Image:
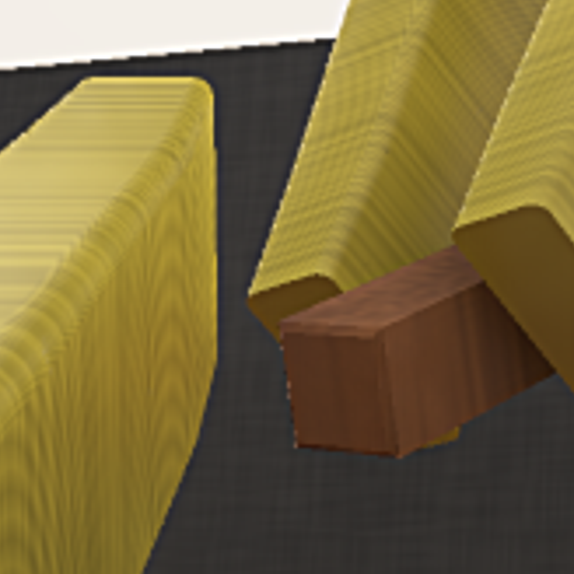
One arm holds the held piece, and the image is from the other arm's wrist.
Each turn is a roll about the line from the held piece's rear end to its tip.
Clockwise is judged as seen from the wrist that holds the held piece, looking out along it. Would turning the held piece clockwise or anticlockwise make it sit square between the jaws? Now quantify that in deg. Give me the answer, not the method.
Clockwise, 15 degrees
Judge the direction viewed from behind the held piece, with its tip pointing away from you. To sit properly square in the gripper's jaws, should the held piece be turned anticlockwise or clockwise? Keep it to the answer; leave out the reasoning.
Clockwise
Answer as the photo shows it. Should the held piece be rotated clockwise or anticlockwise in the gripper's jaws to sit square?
Anticlockwise
